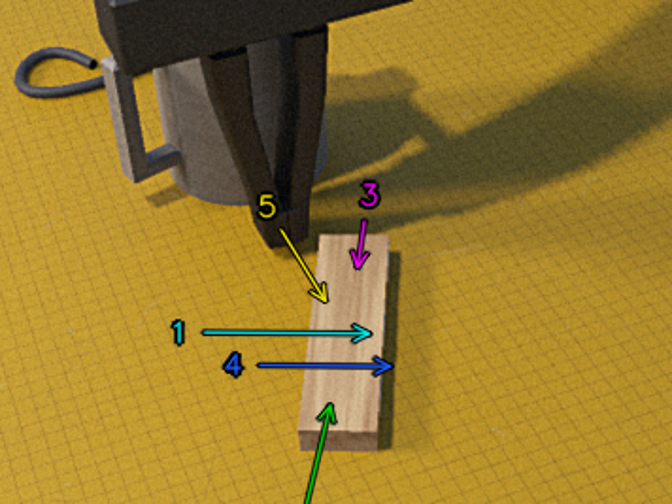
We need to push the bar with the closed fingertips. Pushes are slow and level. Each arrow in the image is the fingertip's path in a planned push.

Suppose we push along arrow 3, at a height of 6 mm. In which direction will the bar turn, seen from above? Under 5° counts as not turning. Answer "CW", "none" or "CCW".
none

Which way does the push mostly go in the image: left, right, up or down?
down

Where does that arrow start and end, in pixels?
From (364, 220) to (357, 267)
